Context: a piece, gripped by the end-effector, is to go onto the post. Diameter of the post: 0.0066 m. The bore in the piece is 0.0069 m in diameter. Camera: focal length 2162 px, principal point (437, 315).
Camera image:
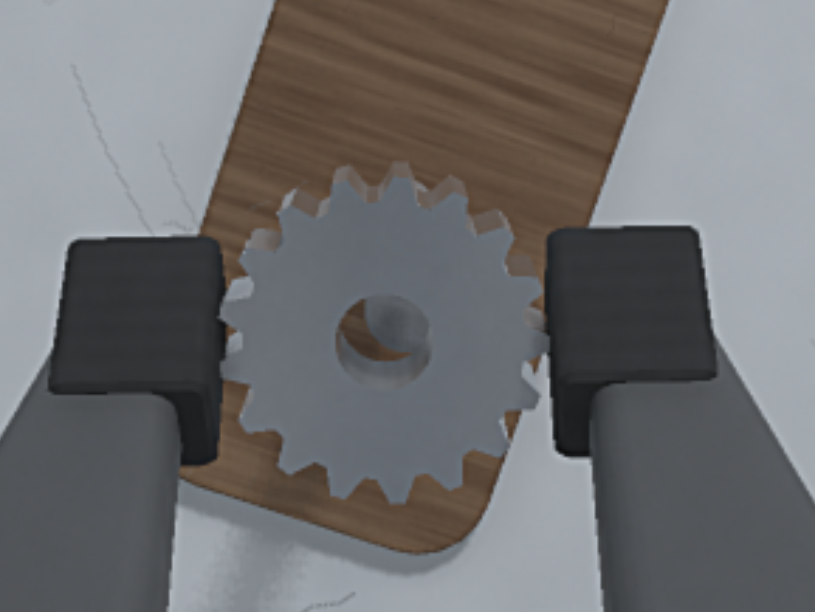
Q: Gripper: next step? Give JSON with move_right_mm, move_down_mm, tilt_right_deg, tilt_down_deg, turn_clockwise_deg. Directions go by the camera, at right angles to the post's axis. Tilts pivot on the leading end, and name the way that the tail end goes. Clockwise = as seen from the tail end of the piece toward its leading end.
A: {"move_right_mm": 1.7, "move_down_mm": 1.0, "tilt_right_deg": 0, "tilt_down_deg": 0, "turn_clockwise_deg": 0}
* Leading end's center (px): (385, 316)
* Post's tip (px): (406, 311)
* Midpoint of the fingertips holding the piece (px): (385, 271)
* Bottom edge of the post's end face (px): (406, 352)
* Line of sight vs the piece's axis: 10°
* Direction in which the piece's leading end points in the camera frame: [-0.02, -0.17, 0.98]
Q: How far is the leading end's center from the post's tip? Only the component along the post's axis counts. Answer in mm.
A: Can't tell exactly when looking along the axis: roughly 1 to 19 mm. A look from the side would settle it.
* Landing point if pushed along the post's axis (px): (385, 299)
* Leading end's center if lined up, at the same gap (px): (407, 329)
